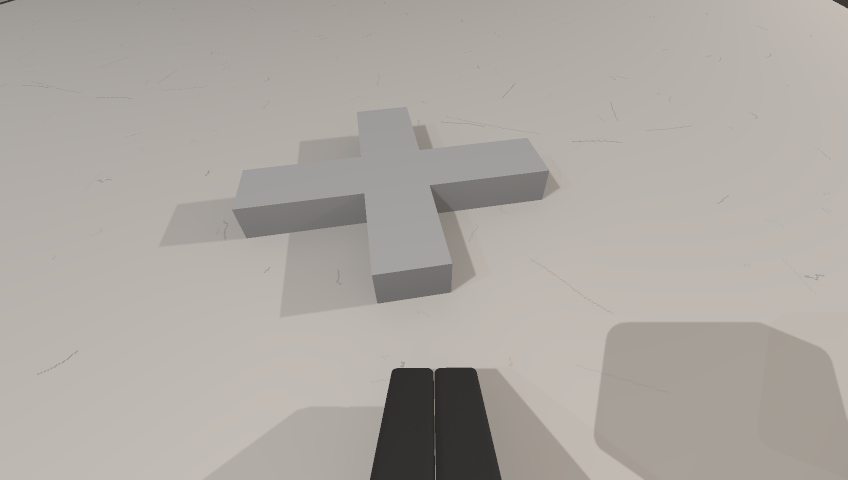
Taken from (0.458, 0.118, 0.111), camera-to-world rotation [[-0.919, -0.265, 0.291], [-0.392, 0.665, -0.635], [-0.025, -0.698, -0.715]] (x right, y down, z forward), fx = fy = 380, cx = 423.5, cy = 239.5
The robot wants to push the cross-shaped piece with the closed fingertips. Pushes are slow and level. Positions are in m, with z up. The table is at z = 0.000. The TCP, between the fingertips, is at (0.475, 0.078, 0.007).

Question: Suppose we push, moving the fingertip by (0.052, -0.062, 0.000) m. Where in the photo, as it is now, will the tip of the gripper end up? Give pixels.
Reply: (373, 208)

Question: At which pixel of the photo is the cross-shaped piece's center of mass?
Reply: (395, 185)

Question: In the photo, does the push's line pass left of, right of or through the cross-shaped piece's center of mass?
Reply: Left of it

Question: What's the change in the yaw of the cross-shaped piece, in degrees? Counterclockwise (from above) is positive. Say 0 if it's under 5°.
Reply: -14
